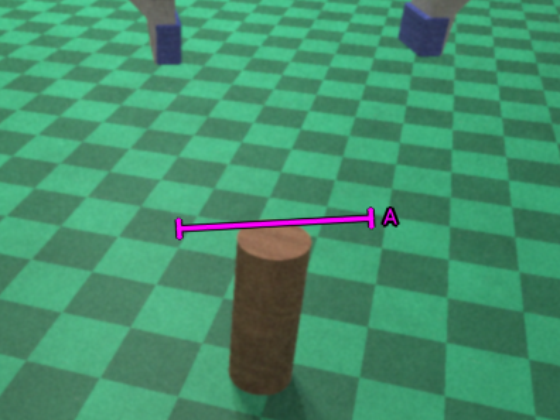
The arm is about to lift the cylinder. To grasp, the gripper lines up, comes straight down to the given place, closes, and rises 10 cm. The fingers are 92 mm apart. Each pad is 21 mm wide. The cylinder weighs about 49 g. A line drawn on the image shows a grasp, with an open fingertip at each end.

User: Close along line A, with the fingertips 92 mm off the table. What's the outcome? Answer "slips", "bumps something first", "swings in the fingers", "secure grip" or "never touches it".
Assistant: never touches it
